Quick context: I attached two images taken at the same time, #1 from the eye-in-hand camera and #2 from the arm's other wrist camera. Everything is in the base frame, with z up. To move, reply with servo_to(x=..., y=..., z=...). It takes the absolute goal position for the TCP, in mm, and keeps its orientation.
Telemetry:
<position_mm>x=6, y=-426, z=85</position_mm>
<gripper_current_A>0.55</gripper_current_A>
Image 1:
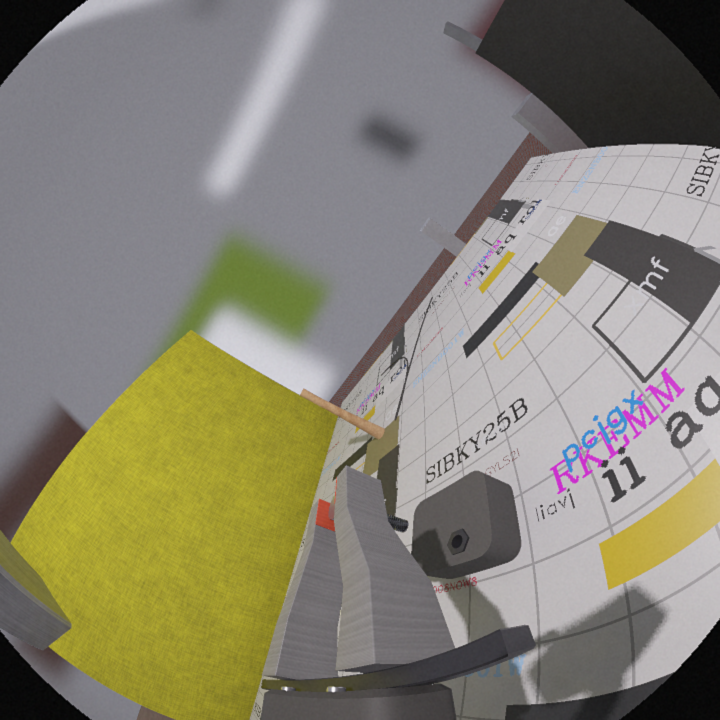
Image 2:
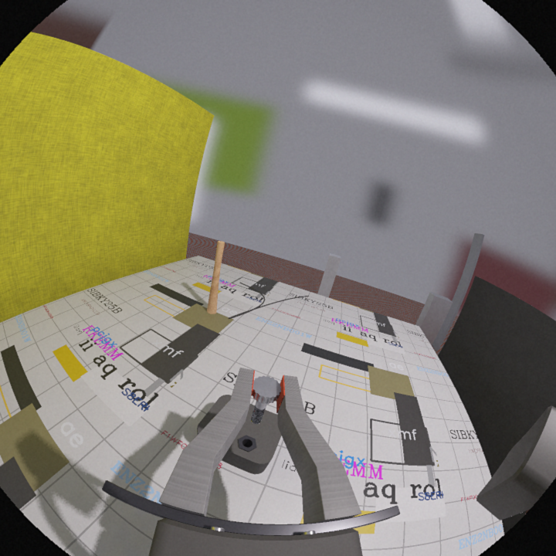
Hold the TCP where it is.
servo_to(x=6, y=-426, z=85)
